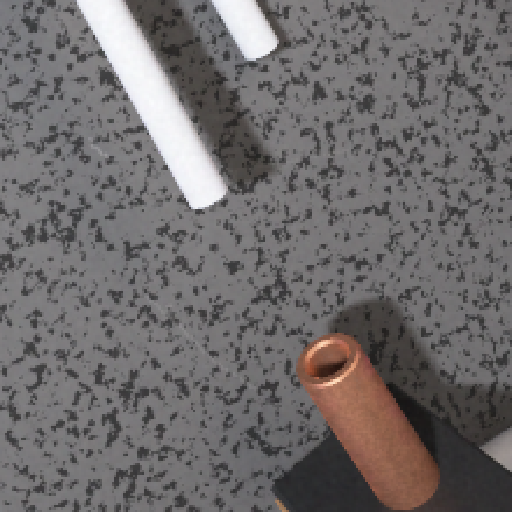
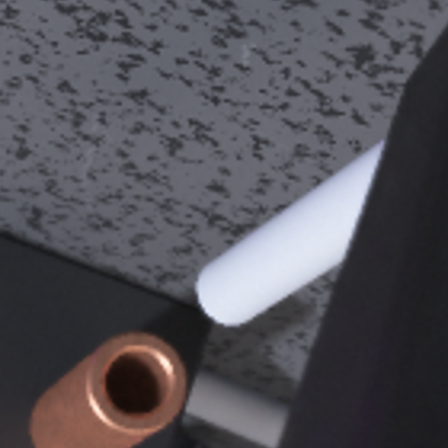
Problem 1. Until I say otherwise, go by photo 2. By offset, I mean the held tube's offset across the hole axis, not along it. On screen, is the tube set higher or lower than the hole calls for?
higher

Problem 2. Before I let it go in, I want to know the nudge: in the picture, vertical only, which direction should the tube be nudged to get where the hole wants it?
Down

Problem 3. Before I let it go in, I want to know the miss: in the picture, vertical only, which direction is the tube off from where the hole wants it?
Up

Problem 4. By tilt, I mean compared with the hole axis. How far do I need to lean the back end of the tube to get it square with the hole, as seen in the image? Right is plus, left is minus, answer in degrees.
-7°

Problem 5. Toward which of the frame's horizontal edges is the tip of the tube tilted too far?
Toward the bottom edge

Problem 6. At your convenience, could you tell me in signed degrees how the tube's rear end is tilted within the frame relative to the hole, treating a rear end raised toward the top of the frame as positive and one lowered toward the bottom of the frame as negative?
+4°

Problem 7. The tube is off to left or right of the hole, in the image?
Left

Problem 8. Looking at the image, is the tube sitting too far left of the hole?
Yes

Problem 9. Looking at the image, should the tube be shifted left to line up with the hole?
No
